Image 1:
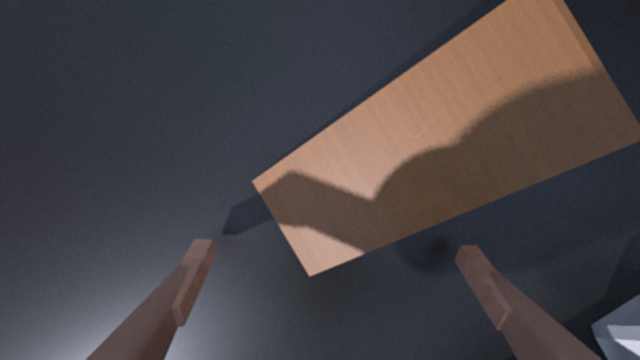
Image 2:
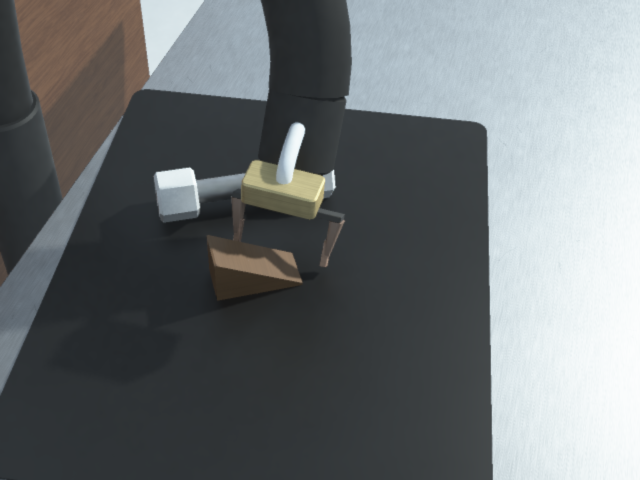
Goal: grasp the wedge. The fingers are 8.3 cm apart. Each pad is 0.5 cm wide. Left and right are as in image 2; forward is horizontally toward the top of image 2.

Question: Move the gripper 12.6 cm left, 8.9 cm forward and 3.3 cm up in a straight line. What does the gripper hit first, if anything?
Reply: The dumbbell
